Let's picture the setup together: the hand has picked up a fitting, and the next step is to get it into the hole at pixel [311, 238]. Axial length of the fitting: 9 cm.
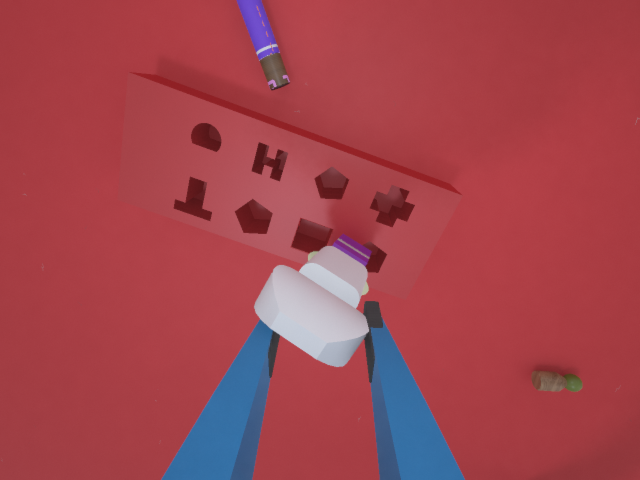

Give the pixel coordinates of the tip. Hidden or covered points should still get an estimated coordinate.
(349, 255)
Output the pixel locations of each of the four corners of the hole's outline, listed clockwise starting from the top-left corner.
(301, 218), (332, 229), (321, 257), (291, 247)
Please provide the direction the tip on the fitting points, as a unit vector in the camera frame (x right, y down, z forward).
[0.23, -0.18, 0.96]
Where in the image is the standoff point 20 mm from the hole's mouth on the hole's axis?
(306, 255)
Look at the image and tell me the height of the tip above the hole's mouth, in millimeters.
3.0 mm
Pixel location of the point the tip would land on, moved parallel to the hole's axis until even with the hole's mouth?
(349, 253)
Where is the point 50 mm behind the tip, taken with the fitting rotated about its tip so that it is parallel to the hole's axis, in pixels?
(348, 313)
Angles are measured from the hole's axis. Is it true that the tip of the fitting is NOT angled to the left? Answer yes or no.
yes
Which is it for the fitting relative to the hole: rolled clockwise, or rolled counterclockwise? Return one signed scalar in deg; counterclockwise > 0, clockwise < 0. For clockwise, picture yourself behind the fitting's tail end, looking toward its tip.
-9
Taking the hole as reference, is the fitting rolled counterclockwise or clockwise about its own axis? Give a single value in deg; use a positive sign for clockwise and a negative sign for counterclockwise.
9
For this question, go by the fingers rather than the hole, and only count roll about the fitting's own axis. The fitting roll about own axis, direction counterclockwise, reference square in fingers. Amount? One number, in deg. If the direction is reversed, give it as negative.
-28
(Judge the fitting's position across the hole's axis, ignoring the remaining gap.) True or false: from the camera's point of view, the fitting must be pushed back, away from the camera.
False
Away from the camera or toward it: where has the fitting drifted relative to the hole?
Away from it
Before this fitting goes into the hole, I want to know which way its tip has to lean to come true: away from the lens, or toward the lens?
Toward the lens
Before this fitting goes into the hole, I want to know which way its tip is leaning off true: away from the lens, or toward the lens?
Away from the lens
